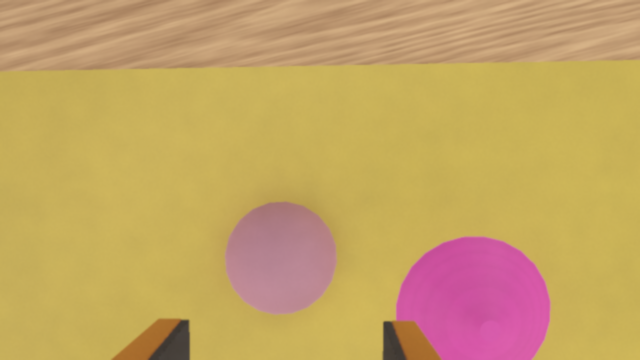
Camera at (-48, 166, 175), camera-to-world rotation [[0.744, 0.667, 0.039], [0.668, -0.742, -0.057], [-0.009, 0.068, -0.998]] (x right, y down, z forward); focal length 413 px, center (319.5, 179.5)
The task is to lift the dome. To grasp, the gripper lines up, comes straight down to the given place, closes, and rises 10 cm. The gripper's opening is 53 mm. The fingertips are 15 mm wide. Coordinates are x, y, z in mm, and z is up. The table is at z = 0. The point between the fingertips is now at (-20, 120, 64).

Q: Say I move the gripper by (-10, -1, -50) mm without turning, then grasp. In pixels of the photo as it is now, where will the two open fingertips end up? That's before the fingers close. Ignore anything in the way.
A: (210, 271) and (344, 272)

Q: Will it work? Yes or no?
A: No
